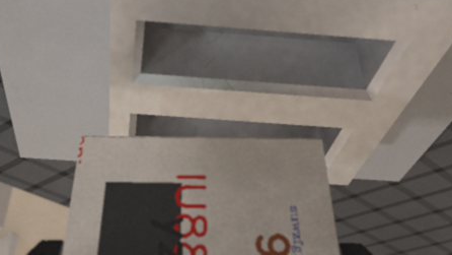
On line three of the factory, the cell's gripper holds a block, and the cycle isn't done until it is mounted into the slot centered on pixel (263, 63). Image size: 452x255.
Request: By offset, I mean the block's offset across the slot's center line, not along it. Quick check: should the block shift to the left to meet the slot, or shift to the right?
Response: It should shift to the right.

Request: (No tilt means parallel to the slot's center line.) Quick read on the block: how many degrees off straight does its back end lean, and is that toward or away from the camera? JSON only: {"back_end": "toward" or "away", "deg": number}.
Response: {"back_end": "away", "deg": 2}

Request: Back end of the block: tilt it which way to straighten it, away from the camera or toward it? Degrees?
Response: Toward the camera, 2°

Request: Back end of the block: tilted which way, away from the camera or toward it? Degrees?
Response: Away from the camera, 2°

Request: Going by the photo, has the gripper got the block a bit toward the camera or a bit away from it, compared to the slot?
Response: A bit away from the camera, 14.6 mm.

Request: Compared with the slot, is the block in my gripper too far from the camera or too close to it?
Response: It's too far from the camera.

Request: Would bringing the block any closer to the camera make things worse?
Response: No

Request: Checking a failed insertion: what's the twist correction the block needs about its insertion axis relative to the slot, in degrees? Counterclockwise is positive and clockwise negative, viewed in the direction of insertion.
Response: -7°

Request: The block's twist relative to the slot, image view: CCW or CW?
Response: CCW
